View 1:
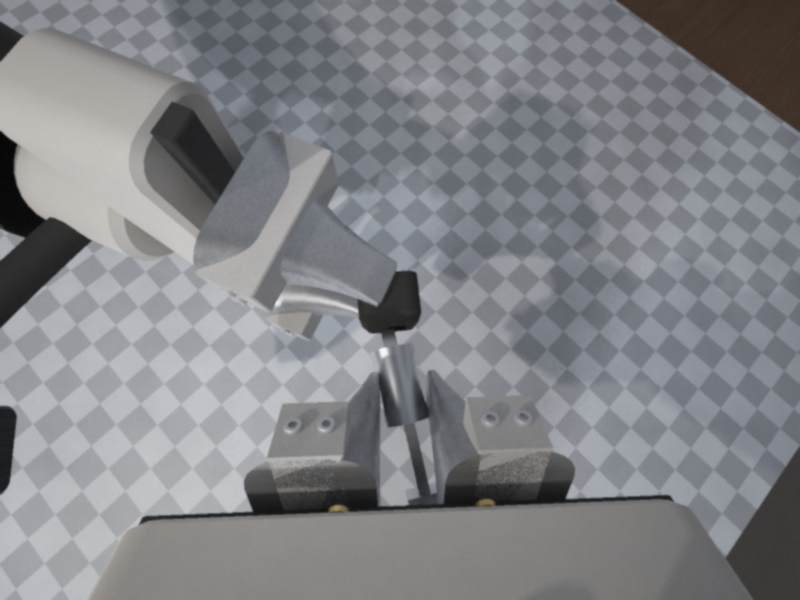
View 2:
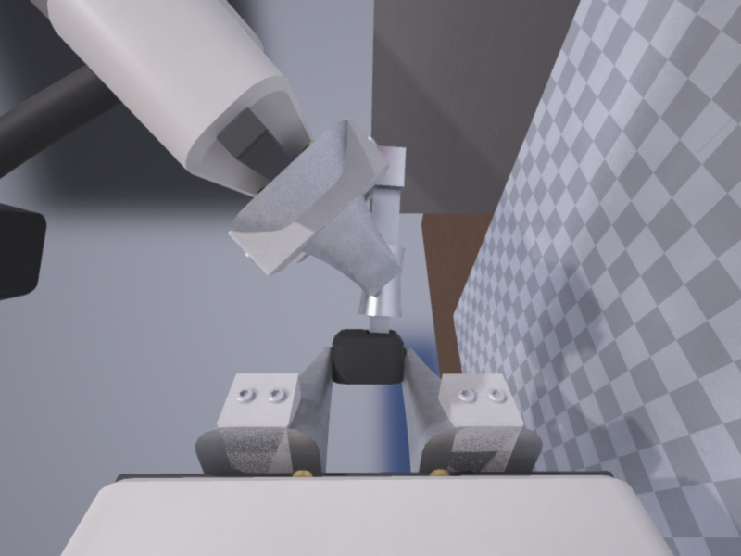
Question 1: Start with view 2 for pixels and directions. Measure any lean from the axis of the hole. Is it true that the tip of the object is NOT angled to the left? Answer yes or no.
no

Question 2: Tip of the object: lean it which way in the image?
Right

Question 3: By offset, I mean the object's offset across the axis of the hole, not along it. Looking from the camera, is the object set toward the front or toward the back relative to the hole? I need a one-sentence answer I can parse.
It is set toward the front.

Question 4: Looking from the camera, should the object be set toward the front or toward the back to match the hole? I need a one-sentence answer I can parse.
It should be set toward the back.

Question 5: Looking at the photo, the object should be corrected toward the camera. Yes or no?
No

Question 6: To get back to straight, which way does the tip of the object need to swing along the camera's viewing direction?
Away from the camera
